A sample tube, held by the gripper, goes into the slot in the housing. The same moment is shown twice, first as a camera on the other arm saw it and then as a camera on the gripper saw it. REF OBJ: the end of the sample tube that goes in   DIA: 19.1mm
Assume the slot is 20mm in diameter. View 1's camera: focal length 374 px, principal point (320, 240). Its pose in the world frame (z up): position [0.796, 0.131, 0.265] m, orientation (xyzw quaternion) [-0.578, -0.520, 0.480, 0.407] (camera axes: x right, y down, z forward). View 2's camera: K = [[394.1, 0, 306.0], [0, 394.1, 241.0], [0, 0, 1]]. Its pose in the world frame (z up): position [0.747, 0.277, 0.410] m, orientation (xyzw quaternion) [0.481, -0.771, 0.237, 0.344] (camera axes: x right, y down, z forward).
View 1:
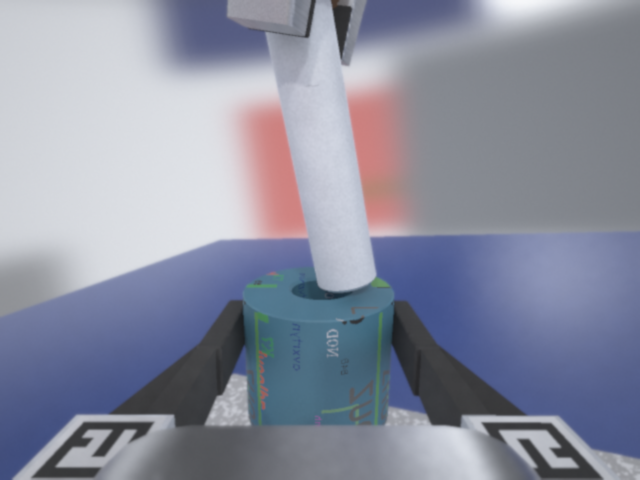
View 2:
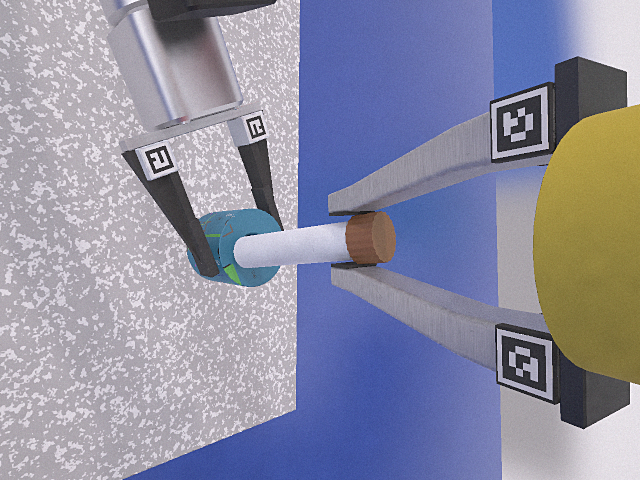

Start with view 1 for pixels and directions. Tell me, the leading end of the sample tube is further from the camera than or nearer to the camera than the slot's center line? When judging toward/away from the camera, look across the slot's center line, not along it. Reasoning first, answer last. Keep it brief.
View 1: tip at (347, 281), slot at (321, 287)
View 2: tip at (244, 252), slot at (253, 249)
Let g be the gap along the axis, d the offset away from view 1's camera, and s the offset to the right in view 1
s ≈ 8.5 mm
In view 1 it looks 2.1 mm out along the axis: 0.94 g + 0.35 d - 0.01 s = 2.1
In view 2 it looks 1.9 mm across the axis (down is positive): 0.9 d + 0.43 s = 1.9
Solving: g = 3.1 mm, d = -1.9 mm
Answer: Nearer
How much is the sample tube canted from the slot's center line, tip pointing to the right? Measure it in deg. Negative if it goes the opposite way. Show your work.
Tip at (347, 281)
50 mm back along its center line: (317, 124)
If it were straight, that would be at (350, 121)
The difference has a component of 32.9 px to the left
At about 3.39 px/mm, that's 32.9 / 3.39 = 9.7 mm
Its tail end leans asin(9.7 / 50) = 11° that way, so its tip points to the right
Answer: 11
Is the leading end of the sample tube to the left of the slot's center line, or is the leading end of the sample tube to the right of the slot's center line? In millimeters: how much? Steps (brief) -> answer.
Tip at (347, 281), slot at (321, 287)
Gap along the axis ≈ 3.0 mm
Pushed straight in, it lands at (347, 290)
Its miss has a component of 25.7 px to the right
Scale that way ≈ 3.02 px/mm
Offset = 25.7 / 3.02 = 8.5 mm
Answer: 8.5 mm right
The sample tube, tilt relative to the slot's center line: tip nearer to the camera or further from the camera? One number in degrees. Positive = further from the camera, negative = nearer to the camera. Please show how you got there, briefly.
If it were straight, the sample tube would be seen about 71° from end-on
It's seen about 69° from end-on
Its tail end leans 71 - 69 = 2° nearer to the camera, so its tip points further from the camera
Answer: 2
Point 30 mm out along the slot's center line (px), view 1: (321, 197)
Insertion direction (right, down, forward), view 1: [0.00, 0.97, 0.23]
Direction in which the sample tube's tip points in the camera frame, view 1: [0.19, 0.95, 0.24]
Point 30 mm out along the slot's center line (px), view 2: (283, 250)
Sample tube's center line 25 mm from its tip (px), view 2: (274, 249)
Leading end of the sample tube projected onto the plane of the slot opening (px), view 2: (241, 252)
